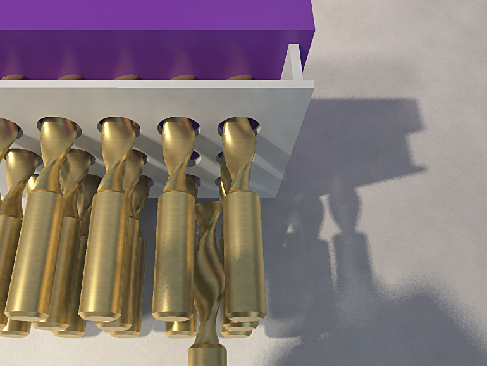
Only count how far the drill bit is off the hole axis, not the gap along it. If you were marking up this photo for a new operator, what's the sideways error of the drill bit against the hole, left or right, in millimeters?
Right, 9.4 mm
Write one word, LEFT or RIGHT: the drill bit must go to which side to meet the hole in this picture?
LEFT
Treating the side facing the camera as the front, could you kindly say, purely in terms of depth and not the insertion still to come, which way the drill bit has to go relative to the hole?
Toward the back
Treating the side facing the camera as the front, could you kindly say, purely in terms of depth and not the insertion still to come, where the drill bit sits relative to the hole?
In front of it
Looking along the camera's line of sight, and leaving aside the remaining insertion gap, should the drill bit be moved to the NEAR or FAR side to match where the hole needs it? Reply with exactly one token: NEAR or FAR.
FAR
